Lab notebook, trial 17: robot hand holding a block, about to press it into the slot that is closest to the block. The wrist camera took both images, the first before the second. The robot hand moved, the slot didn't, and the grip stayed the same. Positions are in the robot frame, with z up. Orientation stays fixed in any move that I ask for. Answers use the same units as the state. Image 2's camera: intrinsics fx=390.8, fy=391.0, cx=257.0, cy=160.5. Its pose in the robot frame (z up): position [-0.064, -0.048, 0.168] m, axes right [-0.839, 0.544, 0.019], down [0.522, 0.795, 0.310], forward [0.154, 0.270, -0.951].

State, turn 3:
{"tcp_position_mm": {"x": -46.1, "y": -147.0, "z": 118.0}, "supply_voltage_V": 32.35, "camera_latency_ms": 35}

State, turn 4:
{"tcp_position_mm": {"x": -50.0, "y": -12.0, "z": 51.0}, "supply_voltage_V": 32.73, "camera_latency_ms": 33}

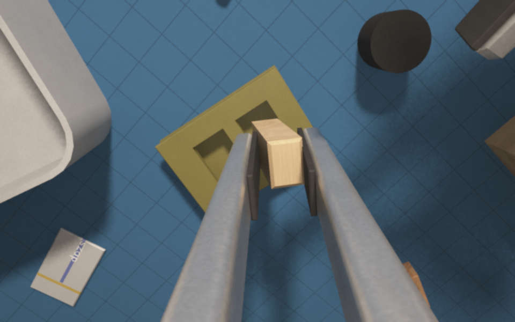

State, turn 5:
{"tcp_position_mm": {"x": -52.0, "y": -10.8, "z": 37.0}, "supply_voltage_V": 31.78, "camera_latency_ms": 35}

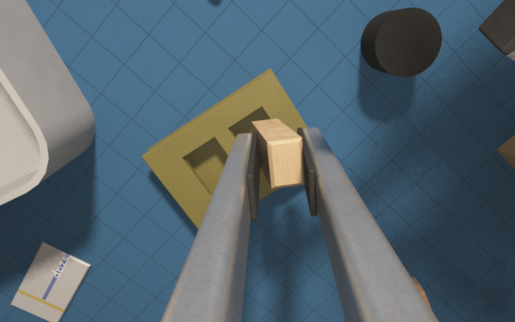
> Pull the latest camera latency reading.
35 ms

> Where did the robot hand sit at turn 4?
{"x": -50.0, "y": -12.0, "z": 51.0}

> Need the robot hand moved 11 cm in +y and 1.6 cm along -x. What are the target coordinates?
{"x": -68.0, "y": 99.2, "z": 37.0}
